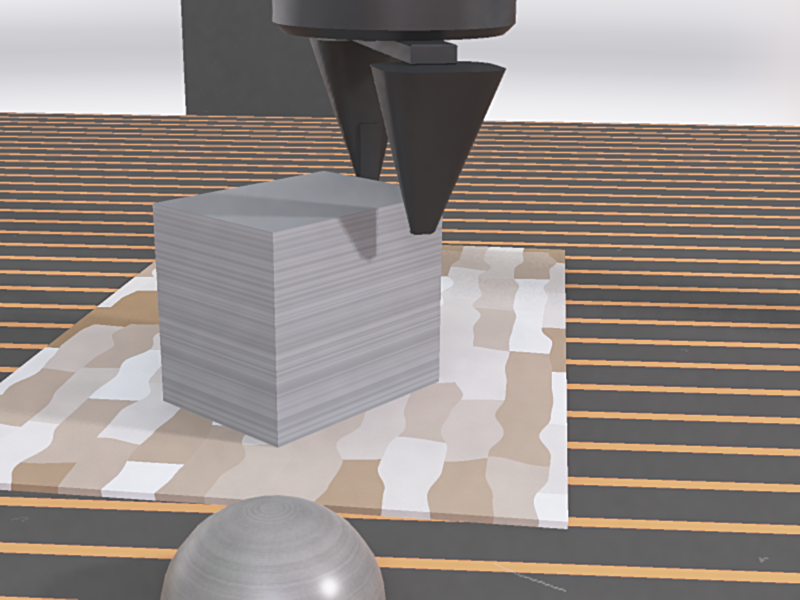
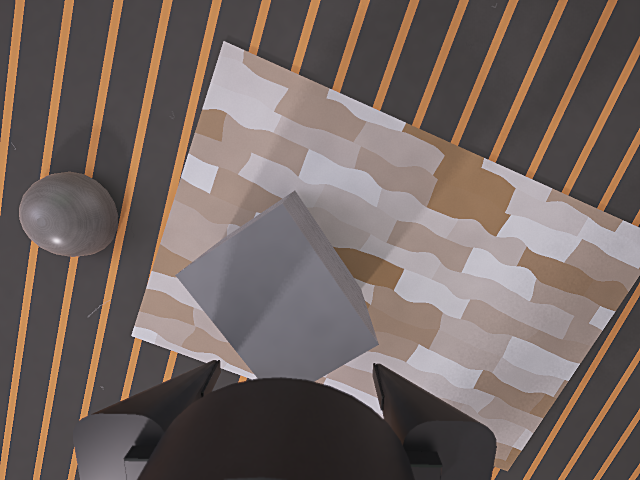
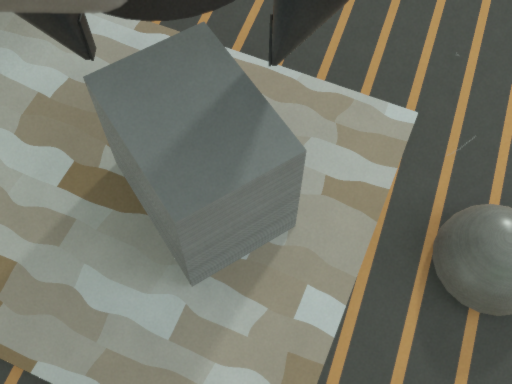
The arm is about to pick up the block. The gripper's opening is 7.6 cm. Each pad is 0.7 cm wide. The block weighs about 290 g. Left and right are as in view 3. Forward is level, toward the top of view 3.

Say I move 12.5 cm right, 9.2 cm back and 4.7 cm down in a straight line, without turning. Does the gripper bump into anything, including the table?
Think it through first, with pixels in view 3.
Path of the gripper's tip: [181, 57] to [468, 293]
Height above the table: 6.3 cm to 1.7 cm
After 1.2 cm, a finger hits the block at [105, 67].
Answer: Yes.
